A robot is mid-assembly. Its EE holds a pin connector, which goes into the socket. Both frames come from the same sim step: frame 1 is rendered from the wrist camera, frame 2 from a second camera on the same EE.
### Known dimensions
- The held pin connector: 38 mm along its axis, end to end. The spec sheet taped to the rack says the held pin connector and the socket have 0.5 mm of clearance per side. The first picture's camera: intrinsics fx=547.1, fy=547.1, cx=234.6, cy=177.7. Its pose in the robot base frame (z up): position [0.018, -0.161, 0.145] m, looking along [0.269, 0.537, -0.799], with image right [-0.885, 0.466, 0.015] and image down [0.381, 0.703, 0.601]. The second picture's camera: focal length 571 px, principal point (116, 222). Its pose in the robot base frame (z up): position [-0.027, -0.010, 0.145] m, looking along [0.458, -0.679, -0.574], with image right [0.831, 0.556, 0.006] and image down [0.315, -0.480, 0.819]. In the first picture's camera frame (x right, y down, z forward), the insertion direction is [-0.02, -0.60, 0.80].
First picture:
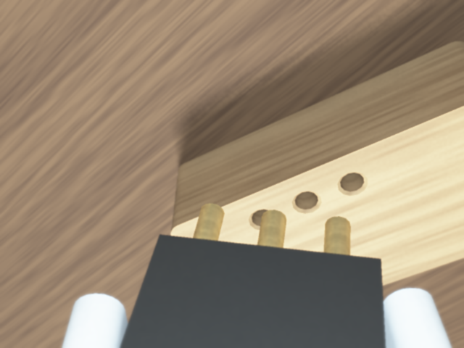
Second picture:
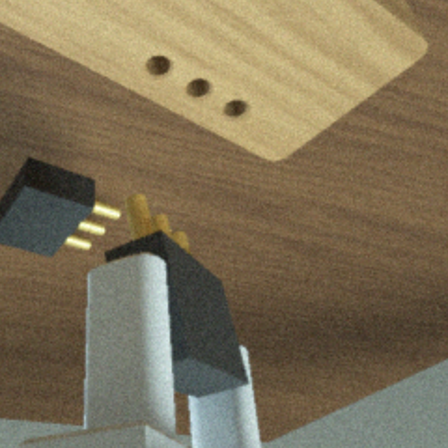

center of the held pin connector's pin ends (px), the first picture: (274, 218)
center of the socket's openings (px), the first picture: (306, 202)
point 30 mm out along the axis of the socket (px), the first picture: (324, 296)
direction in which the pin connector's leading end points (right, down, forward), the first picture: [0.16, -0.66, 0.73]
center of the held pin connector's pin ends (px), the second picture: (157, 219)
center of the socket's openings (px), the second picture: (198, 90)
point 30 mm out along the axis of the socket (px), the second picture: (211, 189)
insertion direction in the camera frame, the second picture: [-0.01, -0.82, 0.57]
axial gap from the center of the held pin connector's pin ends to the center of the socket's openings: 25.2 mm
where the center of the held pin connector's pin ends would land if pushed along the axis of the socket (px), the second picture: (153, 140)
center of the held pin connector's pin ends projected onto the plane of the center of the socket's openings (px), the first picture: (266, 145)

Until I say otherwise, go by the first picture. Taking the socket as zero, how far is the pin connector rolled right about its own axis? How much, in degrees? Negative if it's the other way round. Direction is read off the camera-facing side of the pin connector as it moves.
27

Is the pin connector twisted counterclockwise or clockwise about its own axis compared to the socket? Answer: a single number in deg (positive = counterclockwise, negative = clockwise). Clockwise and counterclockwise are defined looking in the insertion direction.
-27

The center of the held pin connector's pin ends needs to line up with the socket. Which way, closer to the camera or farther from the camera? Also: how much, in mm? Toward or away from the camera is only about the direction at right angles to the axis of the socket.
18.5 mm farther

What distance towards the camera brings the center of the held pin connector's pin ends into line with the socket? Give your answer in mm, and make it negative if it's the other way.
-18.5

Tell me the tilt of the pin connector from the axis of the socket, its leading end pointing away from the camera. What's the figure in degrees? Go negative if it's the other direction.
-3

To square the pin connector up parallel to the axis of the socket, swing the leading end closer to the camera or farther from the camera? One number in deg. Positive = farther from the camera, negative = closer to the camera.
3

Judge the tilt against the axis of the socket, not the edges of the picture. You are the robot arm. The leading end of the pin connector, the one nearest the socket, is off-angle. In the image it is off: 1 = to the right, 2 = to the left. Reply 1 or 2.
1
